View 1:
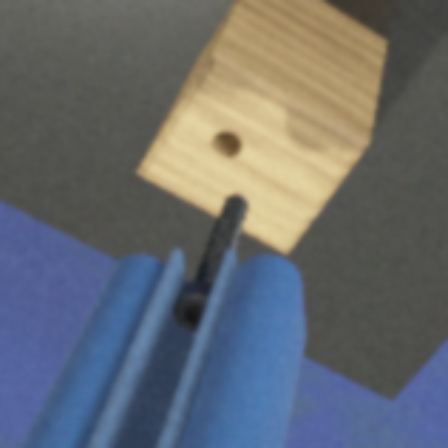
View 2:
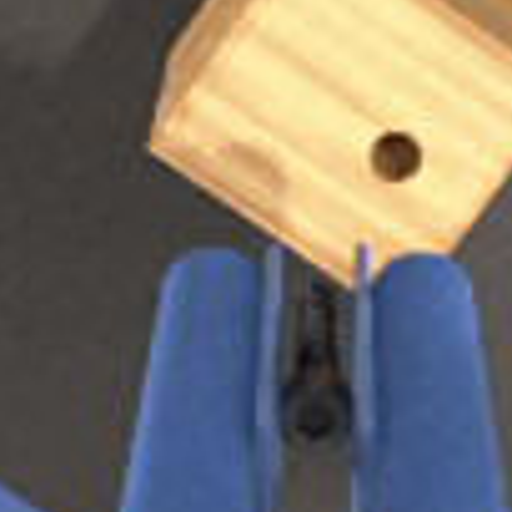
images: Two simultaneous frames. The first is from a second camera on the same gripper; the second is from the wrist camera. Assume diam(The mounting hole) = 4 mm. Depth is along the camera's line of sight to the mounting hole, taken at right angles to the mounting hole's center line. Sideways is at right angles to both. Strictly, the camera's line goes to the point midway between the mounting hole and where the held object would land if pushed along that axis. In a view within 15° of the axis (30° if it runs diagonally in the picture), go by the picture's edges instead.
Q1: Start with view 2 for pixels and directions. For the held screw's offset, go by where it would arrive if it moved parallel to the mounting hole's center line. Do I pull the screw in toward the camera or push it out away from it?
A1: Pull it in toward the camera, 4 mm.

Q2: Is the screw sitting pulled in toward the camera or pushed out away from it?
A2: Pushed out away from the camera, 4 mm.

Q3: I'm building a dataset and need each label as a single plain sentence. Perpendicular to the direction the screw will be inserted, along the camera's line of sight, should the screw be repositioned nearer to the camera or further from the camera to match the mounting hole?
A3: It should be repositioned nearer to the camera.

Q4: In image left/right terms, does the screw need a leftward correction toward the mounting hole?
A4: No

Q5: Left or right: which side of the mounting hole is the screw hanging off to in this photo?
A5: left
